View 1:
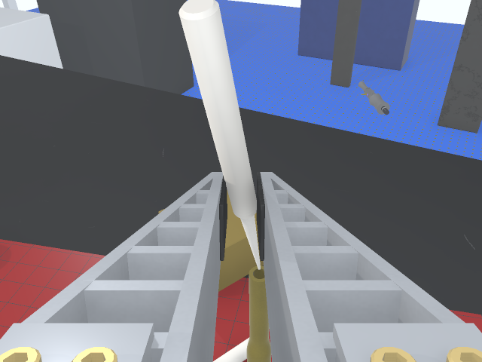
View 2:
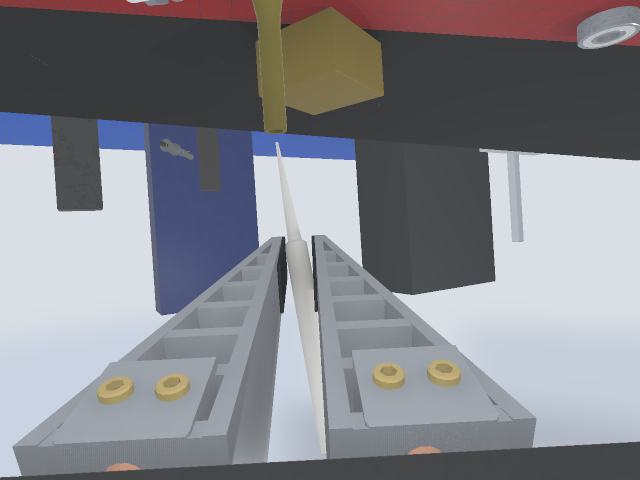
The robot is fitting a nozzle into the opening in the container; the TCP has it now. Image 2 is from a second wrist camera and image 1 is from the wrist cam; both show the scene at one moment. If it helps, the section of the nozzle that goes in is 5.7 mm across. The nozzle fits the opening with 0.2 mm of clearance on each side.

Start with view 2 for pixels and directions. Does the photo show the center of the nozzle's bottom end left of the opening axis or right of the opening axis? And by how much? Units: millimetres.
0 mm

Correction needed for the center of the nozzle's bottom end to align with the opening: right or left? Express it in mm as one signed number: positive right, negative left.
0

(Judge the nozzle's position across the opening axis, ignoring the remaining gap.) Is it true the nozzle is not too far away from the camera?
Yes

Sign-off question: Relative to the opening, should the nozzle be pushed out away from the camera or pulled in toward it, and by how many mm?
Out away from the camera, 2 mm

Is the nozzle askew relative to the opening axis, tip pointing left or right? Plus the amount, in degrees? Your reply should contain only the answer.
left, 6°

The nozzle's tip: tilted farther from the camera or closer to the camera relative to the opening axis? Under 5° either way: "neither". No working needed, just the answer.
farther
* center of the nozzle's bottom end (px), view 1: [259, 268]
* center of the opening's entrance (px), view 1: [259, 273]
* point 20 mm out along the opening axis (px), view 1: [260, 241]
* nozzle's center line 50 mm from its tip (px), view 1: [243, 202]
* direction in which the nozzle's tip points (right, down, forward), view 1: [0.14, 0.63, 0.77]
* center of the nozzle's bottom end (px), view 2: [276, 142]
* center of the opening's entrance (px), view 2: [275, 131]
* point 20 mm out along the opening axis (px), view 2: [278, 177]
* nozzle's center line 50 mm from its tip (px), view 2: [297, 253]
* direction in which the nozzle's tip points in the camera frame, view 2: [-0.19, -0.95, 0.26]
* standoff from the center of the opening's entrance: 5 mm
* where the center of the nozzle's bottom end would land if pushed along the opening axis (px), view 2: [275, 130]
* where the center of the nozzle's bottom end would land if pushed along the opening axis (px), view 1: [259, 276]
